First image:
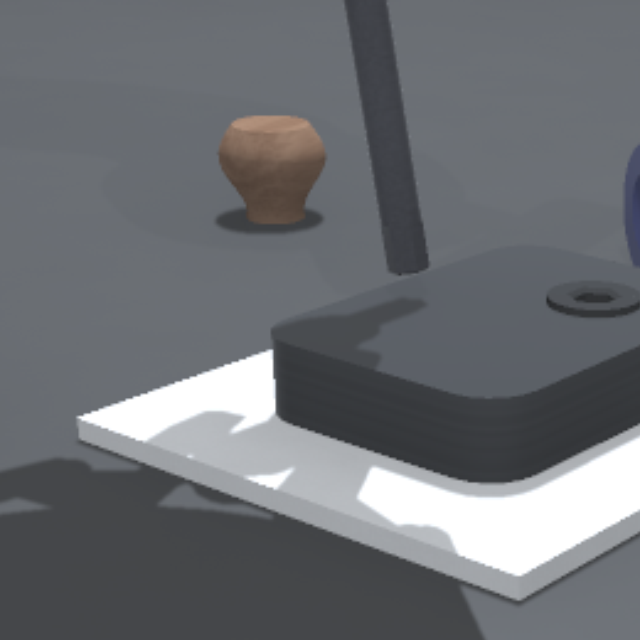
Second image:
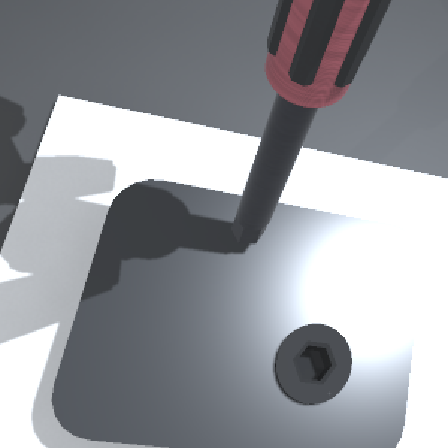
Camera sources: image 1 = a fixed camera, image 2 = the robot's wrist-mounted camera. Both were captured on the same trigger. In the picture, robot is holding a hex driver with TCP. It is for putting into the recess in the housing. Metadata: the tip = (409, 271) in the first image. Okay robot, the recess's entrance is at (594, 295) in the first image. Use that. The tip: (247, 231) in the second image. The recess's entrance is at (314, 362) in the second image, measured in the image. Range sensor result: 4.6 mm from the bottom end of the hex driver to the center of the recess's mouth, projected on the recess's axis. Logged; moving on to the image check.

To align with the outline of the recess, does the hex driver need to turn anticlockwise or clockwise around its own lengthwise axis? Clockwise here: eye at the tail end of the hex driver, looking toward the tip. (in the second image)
Clockwise
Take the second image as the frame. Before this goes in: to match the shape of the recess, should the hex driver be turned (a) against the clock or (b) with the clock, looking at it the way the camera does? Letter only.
b
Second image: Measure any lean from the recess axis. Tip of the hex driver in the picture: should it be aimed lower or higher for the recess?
higher
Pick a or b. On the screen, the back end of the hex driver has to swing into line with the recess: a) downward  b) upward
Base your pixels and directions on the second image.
a
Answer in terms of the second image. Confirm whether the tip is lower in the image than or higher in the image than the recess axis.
Higher
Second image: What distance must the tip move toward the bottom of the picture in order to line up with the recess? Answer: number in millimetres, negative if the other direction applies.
31
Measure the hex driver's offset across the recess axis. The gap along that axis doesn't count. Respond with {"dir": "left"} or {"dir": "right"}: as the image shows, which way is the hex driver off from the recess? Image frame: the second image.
{"dir": "left"}
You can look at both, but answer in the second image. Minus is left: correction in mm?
21 mm
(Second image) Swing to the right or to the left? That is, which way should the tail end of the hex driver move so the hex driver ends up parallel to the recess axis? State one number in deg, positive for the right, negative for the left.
-1
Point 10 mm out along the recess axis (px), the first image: (595, 247)
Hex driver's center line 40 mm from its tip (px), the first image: (376, 69)
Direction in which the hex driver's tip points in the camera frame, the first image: [0.12, 0.94, 0.33]
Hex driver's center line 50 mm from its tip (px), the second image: (285, 133)
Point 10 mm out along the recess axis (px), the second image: (322, 359)
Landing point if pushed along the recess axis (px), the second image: (246, 235)
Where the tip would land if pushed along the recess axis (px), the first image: (409, 293)
